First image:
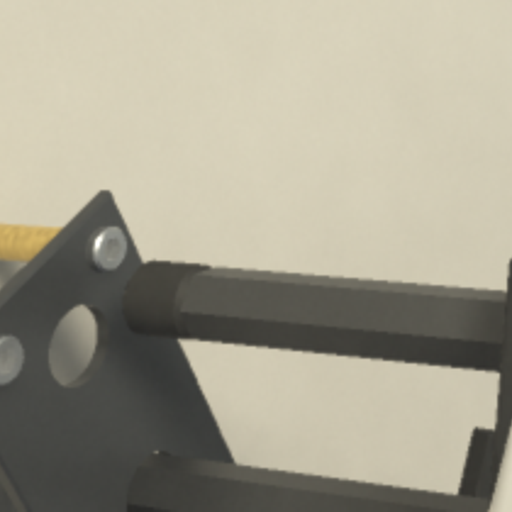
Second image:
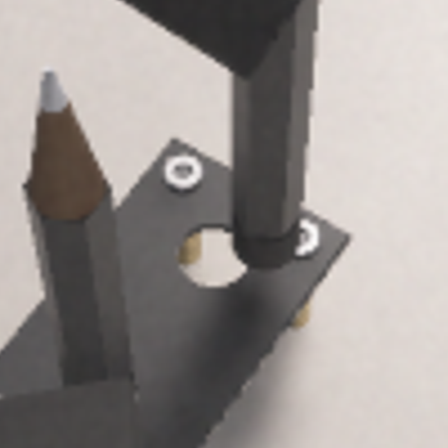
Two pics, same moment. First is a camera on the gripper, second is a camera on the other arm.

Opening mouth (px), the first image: [79, 345]
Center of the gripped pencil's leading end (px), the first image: [142, 296]
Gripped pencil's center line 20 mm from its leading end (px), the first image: [269, 308]
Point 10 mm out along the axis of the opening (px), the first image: [139, 351]
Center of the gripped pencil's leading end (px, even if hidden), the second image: [265, 243]
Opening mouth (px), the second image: [213, 254]
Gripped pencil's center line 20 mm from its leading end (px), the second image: [267, 170]
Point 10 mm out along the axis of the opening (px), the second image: [212, 218]
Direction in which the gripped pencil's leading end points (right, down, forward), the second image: [0.04, 0.50, 0.87]
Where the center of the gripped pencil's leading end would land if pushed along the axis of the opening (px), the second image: [264, 264]
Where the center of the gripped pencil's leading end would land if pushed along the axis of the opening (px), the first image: [106, 293]
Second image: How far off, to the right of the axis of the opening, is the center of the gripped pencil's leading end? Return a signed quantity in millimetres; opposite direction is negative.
7.3
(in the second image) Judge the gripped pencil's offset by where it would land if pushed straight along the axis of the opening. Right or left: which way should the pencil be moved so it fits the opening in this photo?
left
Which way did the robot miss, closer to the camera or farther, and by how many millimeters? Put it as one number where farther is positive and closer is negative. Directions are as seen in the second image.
-1.6 mm
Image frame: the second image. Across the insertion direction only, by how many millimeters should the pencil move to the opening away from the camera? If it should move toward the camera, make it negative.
+1.6 mm
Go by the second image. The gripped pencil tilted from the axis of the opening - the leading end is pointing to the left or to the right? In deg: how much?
0.0 degrees
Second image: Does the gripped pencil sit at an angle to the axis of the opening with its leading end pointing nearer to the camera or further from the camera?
Further
